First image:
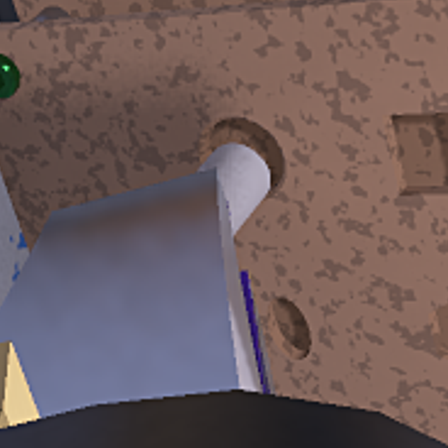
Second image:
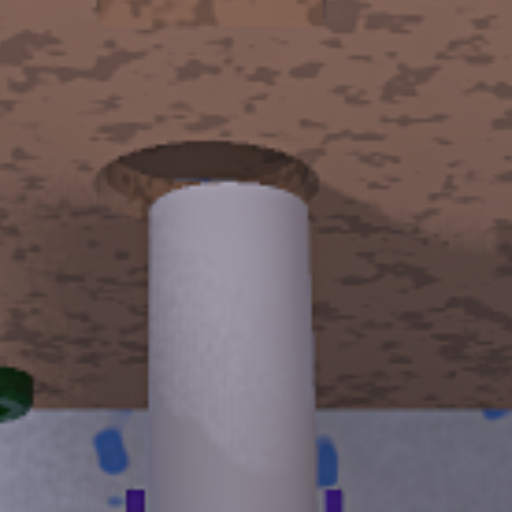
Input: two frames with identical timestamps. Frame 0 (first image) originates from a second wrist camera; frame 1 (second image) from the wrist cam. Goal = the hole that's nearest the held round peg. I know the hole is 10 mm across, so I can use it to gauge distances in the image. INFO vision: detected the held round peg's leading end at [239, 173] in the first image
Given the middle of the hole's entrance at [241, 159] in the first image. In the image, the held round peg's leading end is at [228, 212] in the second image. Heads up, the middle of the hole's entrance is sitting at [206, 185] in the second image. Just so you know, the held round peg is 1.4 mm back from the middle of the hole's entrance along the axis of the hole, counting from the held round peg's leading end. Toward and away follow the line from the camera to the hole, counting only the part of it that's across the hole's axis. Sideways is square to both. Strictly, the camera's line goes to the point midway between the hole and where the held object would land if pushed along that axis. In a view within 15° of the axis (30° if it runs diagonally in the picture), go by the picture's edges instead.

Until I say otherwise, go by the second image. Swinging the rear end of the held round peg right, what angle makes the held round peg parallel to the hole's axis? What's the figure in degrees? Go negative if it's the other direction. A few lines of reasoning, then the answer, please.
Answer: Leading end at [228, 212]
10 mm back along its center line: [231, 432]
If it were straight, that would be at [232, 432]
The difference has a component of 0.5 px left
At about 21.69 px/mm, that's 0.5 / 21.69 = 0.0 mm
Its rear end leans asin(0.0 / 10) = 0° that way
Final answer: 0
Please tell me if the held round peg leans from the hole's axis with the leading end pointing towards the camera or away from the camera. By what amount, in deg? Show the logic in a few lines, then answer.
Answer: Leading end at [228, 212]
10 mm back along its center line: [231, 432]
If it were straight, that would be at [232, 432]
The difference has a component of 0.0 px towards the camera
At about 6.7 px/mm, that's 0.0 / 6.7 = 0.0 mm
Its rear end leans asin(0.0 / 10) = 0° that way
Final answer: 0°
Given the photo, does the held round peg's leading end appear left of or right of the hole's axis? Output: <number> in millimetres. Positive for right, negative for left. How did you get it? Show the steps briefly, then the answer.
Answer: Leading end at [228, 212], hole at [206, 185]
Gap along the axis ≈ 1.4 mm
Pushed straight in, it lands at [228, 185]
Its miss has a component of 21.9 px right
Scale that way ≈ 20.37 px/mm
Offset = 21.9 / 20.37 = 1.1 mm
Final answer: +1.1
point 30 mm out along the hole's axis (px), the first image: [120, 304]
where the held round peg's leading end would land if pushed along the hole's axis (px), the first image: [244, 167]
